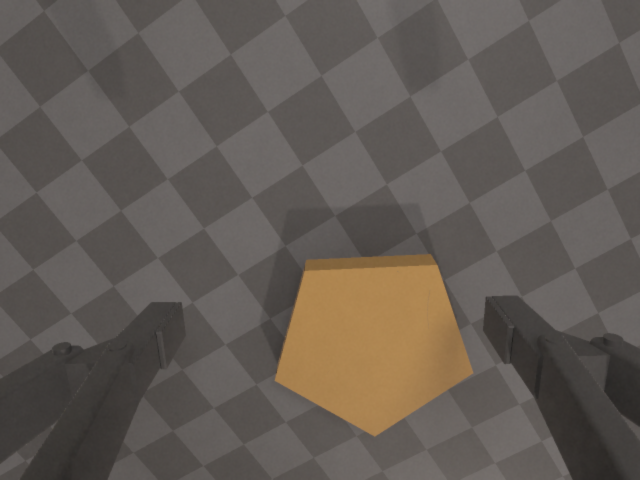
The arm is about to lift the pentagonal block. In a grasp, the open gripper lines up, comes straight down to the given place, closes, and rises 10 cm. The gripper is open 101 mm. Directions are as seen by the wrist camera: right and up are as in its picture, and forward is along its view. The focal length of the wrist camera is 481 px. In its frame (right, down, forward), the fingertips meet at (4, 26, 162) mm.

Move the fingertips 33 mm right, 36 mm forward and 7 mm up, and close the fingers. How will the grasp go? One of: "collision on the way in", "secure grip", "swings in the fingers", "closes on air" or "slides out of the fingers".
secure grip

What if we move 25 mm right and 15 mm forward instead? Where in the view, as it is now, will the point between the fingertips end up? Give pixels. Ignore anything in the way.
(400, 309)

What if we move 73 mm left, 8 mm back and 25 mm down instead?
(106, 397)

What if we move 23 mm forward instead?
(331, 306)

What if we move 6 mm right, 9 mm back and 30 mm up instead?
(352, 227)

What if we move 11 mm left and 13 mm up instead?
(301, 278)

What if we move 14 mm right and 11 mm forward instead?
(371, 311)

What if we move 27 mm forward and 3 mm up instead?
(331, 298)
